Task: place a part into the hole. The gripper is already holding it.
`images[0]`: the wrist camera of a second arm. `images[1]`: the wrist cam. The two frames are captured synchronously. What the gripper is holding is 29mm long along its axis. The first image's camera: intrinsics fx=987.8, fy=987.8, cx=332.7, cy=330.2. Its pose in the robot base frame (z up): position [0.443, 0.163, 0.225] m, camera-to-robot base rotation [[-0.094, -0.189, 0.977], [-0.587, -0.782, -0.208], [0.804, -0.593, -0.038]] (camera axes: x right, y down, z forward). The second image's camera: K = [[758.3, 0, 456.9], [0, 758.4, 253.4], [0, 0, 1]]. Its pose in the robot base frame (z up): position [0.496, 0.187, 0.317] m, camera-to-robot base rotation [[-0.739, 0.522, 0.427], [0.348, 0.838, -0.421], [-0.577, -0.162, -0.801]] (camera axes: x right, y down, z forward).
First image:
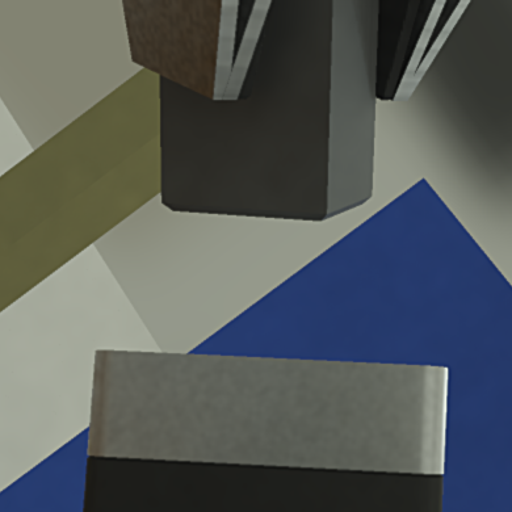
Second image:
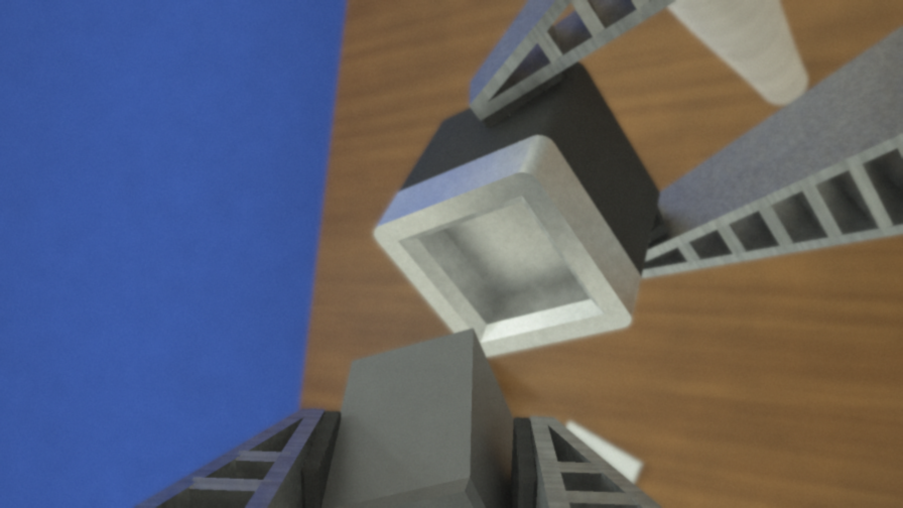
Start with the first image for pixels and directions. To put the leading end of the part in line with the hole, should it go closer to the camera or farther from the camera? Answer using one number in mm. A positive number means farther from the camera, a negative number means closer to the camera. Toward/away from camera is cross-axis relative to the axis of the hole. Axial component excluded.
-7.6

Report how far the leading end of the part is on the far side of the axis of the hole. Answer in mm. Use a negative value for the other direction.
+7.6

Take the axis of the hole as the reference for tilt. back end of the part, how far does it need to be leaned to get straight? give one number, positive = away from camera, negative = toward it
+20°

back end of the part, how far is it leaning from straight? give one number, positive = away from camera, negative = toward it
-20°

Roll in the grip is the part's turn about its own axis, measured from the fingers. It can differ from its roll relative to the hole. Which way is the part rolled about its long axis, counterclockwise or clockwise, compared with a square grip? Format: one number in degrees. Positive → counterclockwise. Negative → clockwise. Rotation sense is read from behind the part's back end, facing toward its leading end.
+21

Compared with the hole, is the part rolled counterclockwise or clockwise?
clockwise

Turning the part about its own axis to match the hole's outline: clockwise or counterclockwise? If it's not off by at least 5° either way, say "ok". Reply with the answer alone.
counterclockwise

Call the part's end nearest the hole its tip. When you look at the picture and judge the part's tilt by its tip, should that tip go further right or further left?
The tip should go further left.

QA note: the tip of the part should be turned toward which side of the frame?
Left
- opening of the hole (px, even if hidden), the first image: (283, 369)
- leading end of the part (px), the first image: (272, 207)
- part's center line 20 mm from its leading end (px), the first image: (274, 28)
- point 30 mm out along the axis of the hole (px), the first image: (298, 98)
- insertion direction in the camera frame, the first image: [-0.05, 0.99, -0.10]
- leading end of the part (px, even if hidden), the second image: (435, 386)
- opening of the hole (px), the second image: (499, 276)
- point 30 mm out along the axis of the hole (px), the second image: (437, 425)
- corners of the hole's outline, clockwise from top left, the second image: (413, 246), (518, 209), (588, 307), (483, 332)
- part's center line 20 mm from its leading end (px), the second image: (426, 491)
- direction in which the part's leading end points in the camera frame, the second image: [0.03, -0.54, 0.84]
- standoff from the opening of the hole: 19.3 mm
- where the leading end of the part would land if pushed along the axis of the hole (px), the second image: (474, 298)
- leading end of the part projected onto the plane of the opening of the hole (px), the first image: (262, 372)
